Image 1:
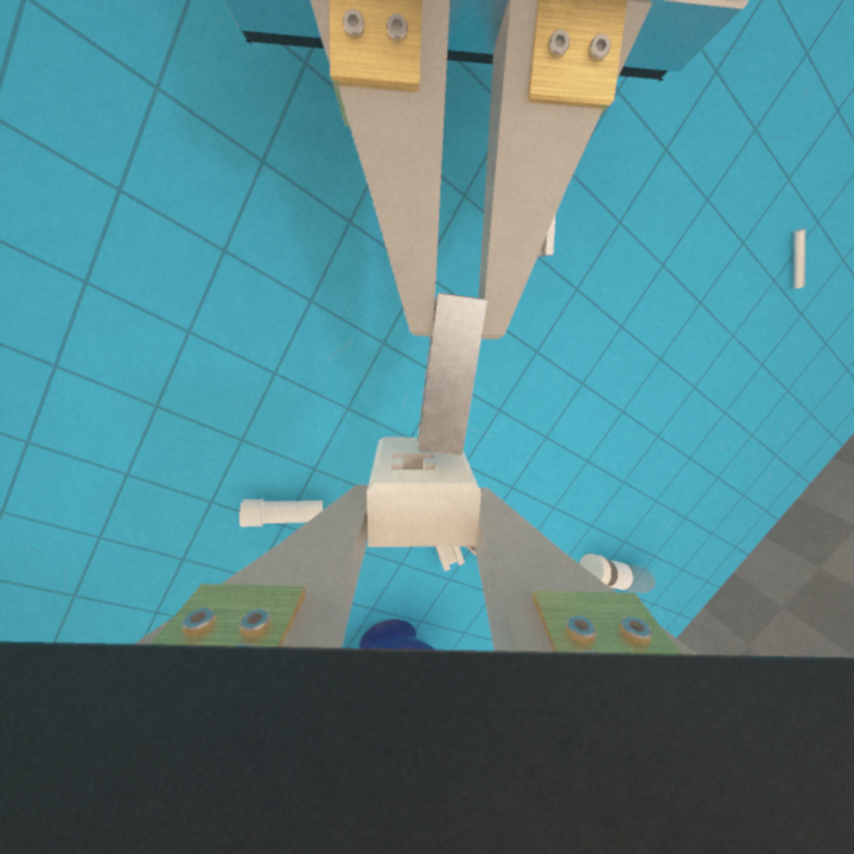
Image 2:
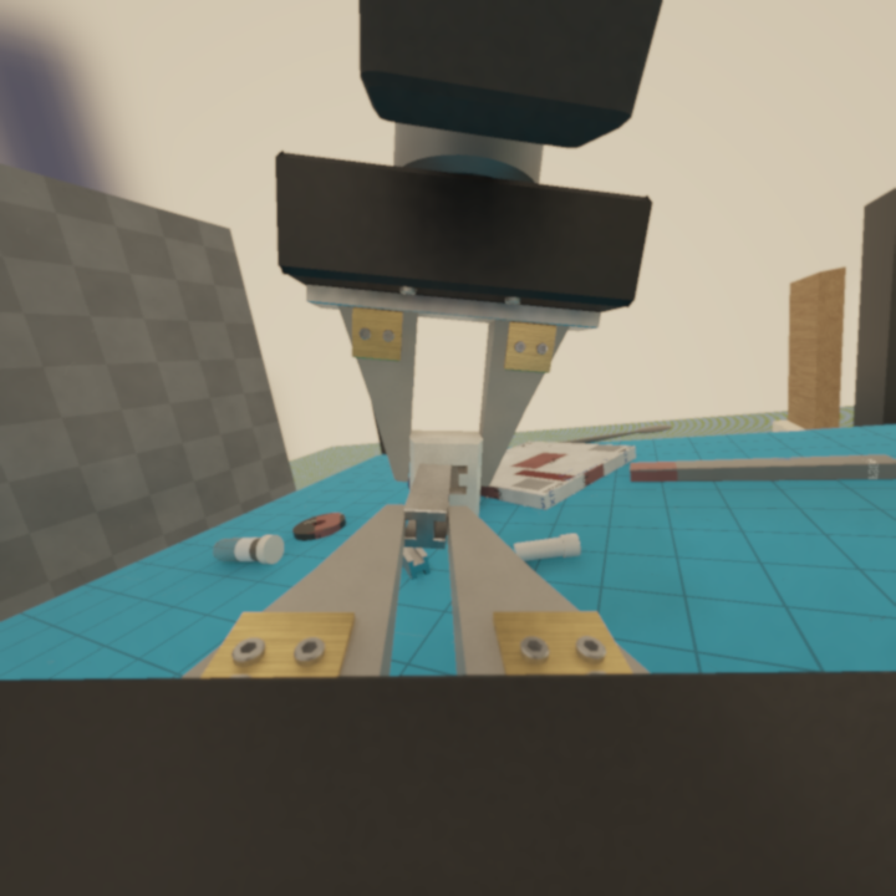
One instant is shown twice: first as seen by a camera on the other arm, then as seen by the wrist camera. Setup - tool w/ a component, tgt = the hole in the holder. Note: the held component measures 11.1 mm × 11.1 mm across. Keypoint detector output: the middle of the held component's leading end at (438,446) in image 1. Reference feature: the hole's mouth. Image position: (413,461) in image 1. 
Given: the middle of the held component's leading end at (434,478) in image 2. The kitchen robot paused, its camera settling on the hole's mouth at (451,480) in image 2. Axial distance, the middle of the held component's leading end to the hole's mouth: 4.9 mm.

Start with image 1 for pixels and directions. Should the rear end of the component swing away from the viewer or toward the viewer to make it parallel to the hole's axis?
Toward
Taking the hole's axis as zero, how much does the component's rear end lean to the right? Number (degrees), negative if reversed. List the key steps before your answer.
Tip at (438,446)
30 mm back along its center line: (455,330)
If it were straight, that would be at (443,329)
The difference has a component of 12.4 px to the right
At about 4.13 px/mm, that's 12.4 / 4.13 = 3.0 mm
Its rear end leans asin(3.0 / 30) = 6° that way, so its tip points to the left
=> 6
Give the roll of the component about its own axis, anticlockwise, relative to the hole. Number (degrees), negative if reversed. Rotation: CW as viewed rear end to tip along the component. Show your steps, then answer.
Across its tip, its midline runs from (417,444) to (459,449)
Matched to the hole, that would run from (417,444) to (459,449)
So it's rolled about 0°
=> 0
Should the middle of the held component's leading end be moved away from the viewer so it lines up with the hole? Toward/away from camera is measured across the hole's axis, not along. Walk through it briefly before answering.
Image 1: tip at (438,446), hole at (413,461)
Image 2: tip at (434,478), hole at (451,480)
Let g be the gap along the axis, d the offset away from image 1's camera, and s the offset to the right in image 1
s ≈ 6.6 mm
In image 1 it looks 3.8 mm out along the axis: 0.92 g + 0.38 d - 0.01 s = 3.8
In image 2 it looks -1.8 mm out along the axis: 0.33 g + 0.9 d - 0.29 s = -1.8
Solving: g = 4.9 mm, d = -1.7 mm
=> Yes
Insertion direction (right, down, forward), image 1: [-0.03, 0.96, 0.29]
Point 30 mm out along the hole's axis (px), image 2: (459,512)
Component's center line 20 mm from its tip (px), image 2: (430,502)
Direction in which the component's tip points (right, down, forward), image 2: [0.04, -0.28, 0.96]
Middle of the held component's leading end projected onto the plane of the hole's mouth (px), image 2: (434,474)
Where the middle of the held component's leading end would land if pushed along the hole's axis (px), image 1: (437,464)
